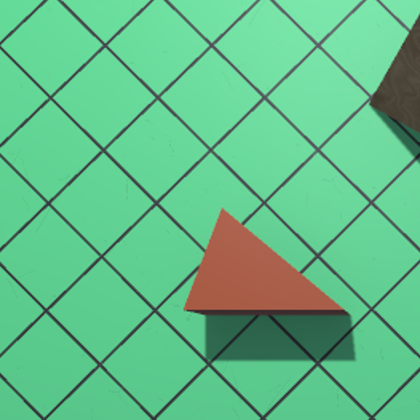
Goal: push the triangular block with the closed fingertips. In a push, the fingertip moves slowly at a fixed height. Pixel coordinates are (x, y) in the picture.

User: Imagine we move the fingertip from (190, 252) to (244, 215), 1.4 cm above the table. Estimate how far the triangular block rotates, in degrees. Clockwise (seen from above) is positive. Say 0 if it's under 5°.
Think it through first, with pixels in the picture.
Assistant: In the picture, it goes mostly right.
The center of mass is at (258, 280).
The push's line passes above the center of mass.
Pushing right, above the center of mass, turns it clockwise.
Answer: 25
